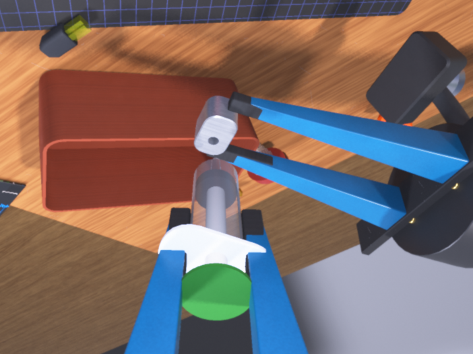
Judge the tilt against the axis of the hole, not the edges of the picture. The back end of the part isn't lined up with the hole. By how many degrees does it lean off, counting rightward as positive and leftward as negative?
+2°

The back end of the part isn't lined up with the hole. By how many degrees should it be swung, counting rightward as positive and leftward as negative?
-2°

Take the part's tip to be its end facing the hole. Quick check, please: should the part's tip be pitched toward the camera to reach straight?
Yes

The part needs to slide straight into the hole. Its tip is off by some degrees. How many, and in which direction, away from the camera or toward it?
17 degrees, away from the camera.

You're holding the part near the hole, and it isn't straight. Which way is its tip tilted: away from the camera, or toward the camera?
away

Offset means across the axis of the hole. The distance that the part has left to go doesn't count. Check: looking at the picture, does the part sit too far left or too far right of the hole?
Too far right

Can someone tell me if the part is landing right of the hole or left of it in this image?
It's landing right of it.

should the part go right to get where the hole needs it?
no
